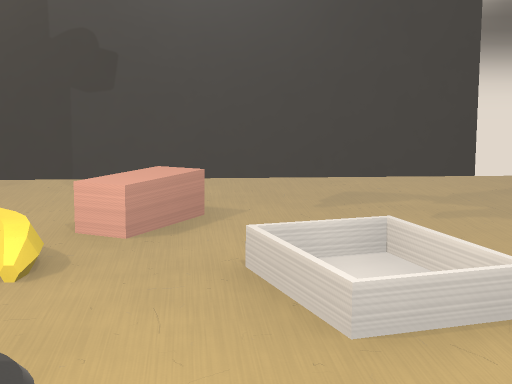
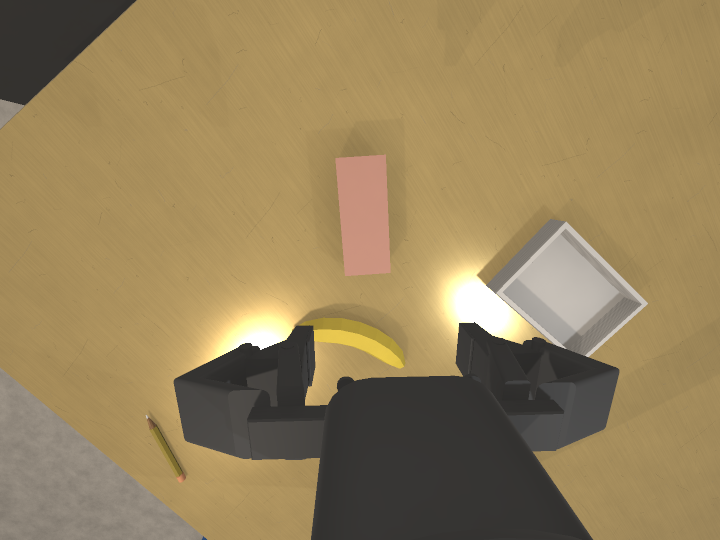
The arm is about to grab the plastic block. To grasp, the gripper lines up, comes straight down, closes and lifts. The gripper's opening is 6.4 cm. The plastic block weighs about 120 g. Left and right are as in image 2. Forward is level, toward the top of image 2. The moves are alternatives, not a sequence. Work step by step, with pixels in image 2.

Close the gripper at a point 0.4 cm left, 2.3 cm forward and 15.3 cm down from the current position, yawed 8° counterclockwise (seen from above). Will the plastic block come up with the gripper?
Open fingertips: (328, 243) and (398, 233)
Their height above the table: 1.8 cm
Way in: clear.
The fingers overlap it by 1.6 cm from their tips.
Width at the pads: 4.2 cm
Once gripped, the pads press on it about 5° from head-on.
Weight: about 120 g
Center of mass: (363, 216), 2.0 cm horizontally from the middle of where it's gripped
The pads can hold that.
Answer: Yes

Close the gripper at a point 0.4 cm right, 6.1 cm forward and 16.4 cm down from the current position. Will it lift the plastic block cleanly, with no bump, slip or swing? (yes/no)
Open fingertips: (336, 195) and (406, 195)
Their height above the table: 0.7 cm
Way in: clear.
The fingers overlap it by 2.7 cm from their tips.
Width at the pads: 4.0 cm
Once gripped, the pads press on it head-on.
Weight: about 120 g
Center of mass: (363, 216), 1.7 cm horizontally from the middle of where it's gripped
The pads can hold that.
Answer: yes

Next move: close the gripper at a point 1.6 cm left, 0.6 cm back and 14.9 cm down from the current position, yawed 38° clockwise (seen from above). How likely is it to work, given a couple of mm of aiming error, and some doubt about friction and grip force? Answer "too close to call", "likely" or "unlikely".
Open fingertips: (322, 249) and (377, 290)
Their height above the table: 2.2 cm
Way in: clear.
The fingers overlap it by 1.2 cm from their tips.
They meet a corner or a slope.
That's too steep for friction to hold.
Answer: unlikely

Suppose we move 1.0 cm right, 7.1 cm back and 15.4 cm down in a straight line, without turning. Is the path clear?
Path of the gripper's tip: (386, 344) to (377, 331)
Height above the table: 17.1 cm to 1.7 cm
After 16.3 cm, a finger hits the banana at (344, 334).
Answer: No

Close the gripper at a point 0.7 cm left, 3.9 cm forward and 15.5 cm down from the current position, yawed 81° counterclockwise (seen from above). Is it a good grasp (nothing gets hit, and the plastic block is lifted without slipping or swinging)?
Open fingertips: (355, 254) and (365, 184)
Their height above the table: 1.6 cm
Way in: a finger hits the plastic block at (355, 181).
Answer: No.

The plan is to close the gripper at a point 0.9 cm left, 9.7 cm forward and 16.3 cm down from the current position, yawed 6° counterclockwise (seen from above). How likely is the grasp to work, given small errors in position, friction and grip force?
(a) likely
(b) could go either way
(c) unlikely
Open fingertips: (321, 156) and (394, 148)
Their height above the table: 0.8 cm
Way in: clear.
The fingers overlap it by 2.6 cm from their tips.
Width at the pads: 4.0 cm
Once gripped, the pads press on it head-on.
Weight: about 120 g
Center of mass: (363, 216), 4.9 cm horizontally from the middle of where it's gripped
The pads can hold that.
Answer: a

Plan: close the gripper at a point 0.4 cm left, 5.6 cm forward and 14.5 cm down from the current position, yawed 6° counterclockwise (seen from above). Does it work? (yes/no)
Open fingertips: (327, 206) and (401, 198)
Their height above the table: 2.5 cm
Way in: clear.
The fingers overlap it by 0.9 cm from their tips.
Width at the pads: 4.0 cm
Once gripped, the pads press on it head-on.
Weight: about 120 g
Center of mass: (363, 216), 1.3 cm horizontally from the middle of where it's gripped
The pads can hold that.
Answer: yes

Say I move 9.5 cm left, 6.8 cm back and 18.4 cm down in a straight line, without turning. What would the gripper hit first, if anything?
Path of the gripper's tip: (386, 344) to (278, 317)
Height above the table: 17.1 cm to -1.4 cm
After 17.5 cm, a finger hits the banana at (324, 329).
Answer: The banana
